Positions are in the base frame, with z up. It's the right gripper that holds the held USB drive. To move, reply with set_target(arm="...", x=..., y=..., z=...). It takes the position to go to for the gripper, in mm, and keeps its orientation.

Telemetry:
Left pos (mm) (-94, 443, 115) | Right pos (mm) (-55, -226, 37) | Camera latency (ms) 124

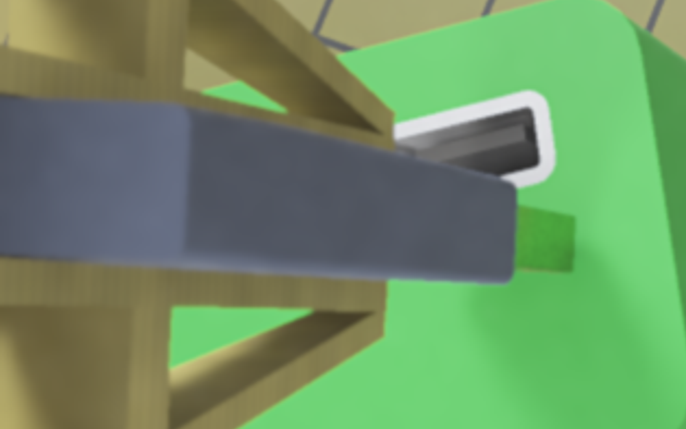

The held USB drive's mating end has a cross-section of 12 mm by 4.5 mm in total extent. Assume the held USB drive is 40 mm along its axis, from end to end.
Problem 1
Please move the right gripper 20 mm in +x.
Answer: set_target(arm="right", x=-35, y=-226, z=37)
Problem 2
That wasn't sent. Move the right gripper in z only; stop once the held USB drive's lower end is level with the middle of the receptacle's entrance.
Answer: set_target(arm="right", x=-55, y=-226, z=35)
